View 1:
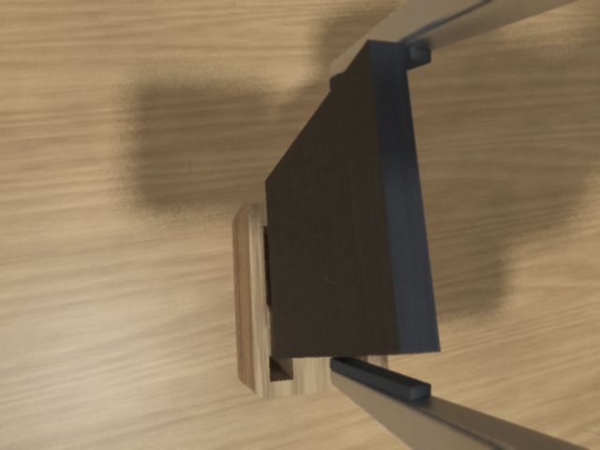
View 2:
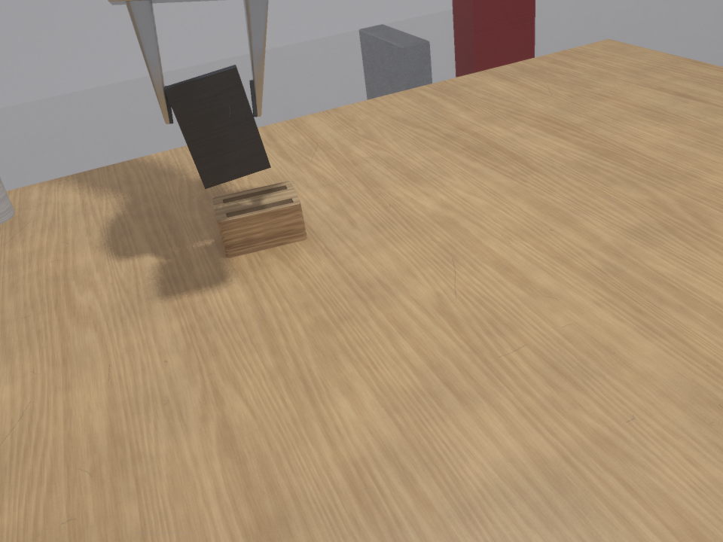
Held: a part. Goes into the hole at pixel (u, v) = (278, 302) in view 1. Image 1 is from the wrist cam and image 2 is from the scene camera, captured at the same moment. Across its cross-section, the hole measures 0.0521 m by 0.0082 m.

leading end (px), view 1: [280, 266]
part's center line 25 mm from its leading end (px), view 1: [306, 249]
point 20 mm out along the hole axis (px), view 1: [294, 303]
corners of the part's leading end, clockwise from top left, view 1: [264, 181], [286, 181], [297, 357], [274, 358]
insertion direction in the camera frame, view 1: [-0.29, 0.12, 0.95]
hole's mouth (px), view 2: [259, 207]
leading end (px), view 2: [237, 176]
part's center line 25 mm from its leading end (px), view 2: [226, 145]
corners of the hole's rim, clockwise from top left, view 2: [225, 213], [291, 198], [293, 202], [226, 217]
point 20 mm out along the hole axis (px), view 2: [254, 184]
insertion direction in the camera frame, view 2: [0.12, 0.84, 0.53]
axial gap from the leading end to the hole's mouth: 31 mm
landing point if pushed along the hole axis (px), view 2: [247, 214]
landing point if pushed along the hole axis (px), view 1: [256, 270]
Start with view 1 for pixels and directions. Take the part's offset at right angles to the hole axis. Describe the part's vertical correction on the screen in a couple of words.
Move it down
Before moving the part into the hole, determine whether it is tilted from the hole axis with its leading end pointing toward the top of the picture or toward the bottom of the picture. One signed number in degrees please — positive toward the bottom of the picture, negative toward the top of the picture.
7
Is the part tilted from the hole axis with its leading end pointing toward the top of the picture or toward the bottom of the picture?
down
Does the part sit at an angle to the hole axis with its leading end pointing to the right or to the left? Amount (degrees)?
0°
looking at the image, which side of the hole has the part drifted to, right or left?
left
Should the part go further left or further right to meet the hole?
right
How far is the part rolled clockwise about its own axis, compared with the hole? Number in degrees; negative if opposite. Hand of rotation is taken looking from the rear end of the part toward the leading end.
1
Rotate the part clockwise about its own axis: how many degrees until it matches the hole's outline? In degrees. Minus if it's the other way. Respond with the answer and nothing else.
-1
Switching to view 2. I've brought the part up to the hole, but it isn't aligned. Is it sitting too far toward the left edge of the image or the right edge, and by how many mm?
The left edge, 11 mm
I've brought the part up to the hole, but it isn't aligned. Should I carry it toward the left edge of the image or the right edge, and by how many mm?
The right edge, 11 mm
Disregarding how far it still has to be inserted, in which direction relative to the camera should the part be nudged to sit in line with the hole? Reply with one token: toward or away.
away
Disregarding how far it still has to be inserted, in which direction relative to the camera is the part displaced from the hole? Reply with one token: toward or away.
toward
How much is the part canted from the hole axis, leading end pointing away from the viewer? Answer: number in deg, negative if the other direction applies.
0
